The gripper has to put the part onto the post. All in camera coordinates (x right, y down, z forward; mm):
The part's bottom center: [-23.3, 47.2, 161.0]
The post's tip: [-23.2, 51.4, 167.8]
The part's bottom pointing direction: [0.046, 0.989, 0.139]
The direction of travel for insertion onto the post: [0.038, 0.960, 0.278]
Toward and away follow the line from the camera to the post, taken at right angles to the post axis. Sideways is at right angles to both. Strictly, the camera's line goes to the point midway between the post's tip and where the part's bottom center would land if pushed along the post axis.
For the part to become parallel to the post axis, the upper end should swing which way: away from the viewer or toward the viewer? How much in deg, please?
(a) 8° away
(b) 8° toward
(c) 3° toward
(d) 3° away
b
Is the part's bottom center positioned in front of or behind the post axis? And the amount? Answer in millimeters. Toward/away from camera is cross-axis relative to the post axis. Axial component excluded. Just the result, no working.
5.3 mm in front
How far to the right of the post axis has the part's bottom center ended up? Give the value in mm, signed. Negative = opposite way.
-0.9
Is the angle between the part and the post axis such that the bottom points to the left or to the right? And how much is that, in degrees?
1° left
